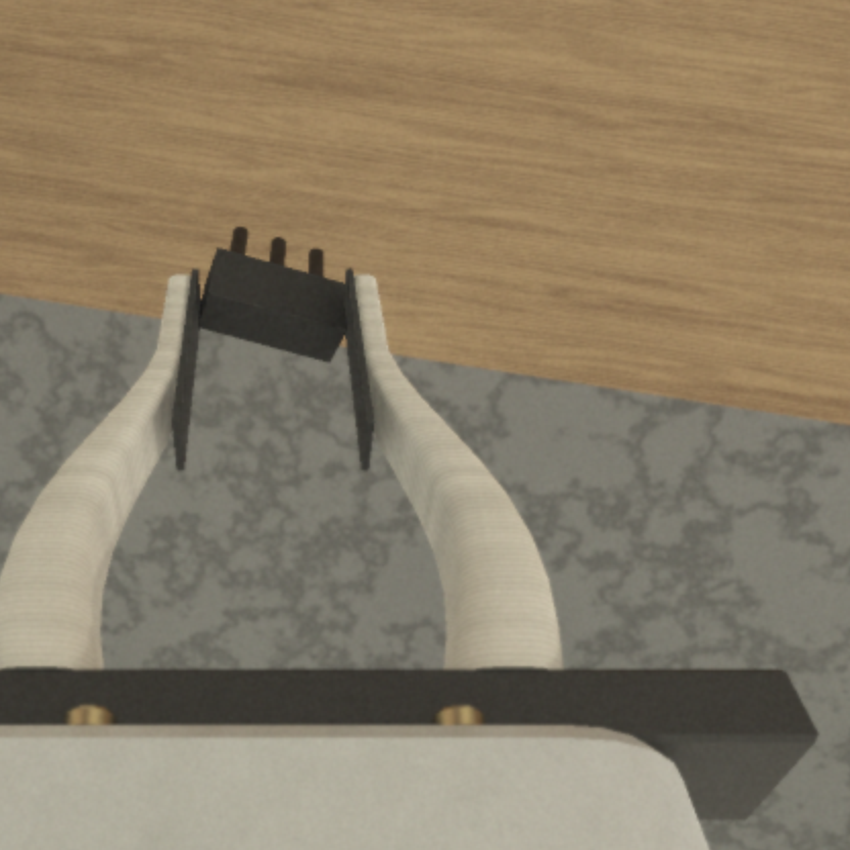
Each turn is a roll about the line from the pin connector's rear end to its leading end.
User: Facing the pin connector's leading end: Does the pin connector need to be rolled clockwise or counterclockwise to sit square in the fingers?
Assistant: Clockwise
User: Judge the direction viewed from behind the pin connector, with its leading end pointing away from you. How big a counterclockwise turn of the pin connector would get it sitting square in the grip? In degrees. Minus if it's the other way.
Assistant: 17
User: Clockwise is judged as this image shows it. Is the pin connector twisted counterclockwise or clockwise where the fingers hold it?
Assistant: Clockwise
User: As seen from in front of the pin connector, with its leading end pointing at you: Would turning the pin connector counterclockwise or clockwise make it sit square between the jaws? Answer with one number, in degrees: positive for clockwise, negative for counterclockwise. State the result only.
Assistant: 17
